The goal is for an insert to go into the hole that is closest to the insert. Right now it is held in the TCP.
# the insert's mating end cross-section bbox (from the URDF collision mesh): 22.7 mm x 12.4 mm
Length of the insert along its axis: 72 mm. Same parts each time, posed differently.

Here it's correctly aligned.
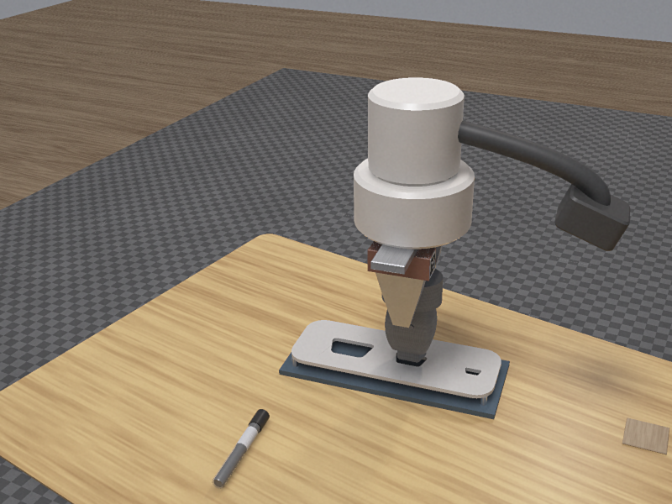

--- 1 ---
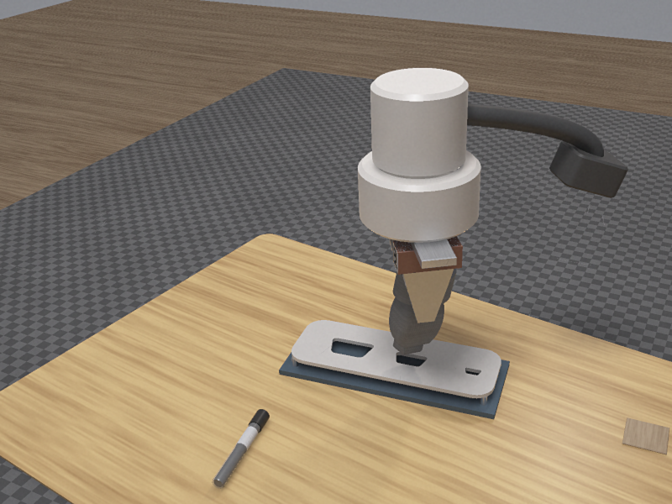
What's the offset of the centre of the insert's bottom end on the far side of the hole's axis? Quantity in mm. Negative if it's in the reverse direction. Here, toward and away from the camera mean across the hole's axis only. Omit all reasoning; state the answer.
-2
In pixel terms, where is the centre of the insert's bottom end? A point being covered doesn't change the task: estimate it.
[408, 348]
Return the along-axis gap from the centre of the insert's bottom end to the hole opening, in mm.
12 mm

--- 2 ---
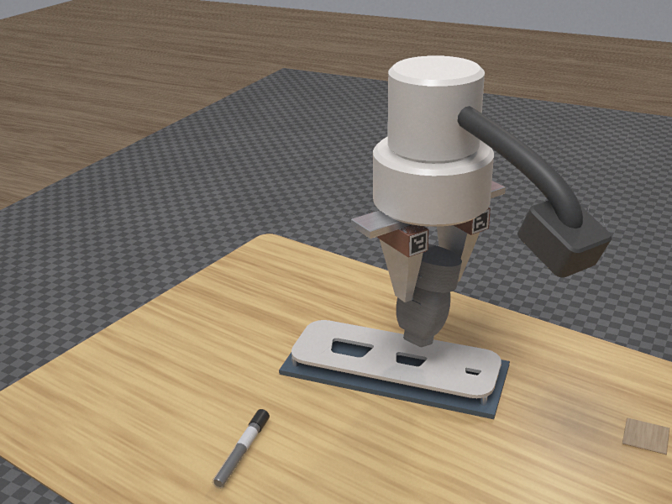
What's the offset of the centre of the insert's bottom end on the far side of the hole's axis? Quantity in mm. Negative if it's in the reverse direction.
2
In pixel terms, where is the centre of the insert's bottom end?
[416, 340]
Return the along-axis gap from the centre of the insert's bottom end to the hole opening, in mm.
16 mm

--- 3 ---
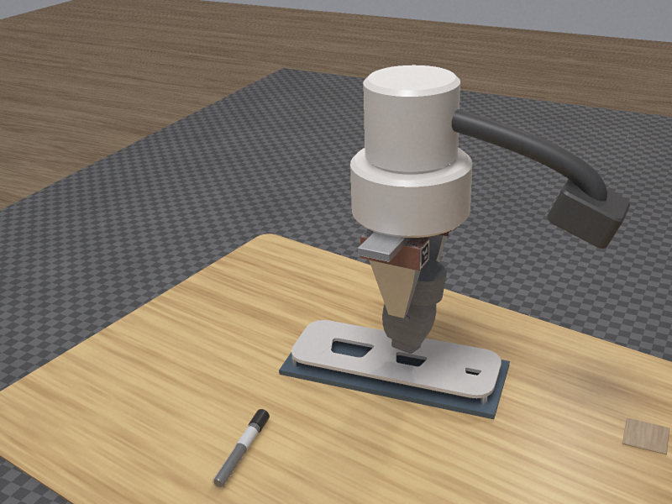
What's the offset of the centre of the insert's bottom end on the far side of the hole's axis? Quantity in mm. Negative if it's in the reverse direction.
0
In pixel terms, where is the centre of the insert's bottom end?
[404, 346]
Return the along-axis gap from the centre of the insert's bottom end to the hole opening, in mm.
12 mm
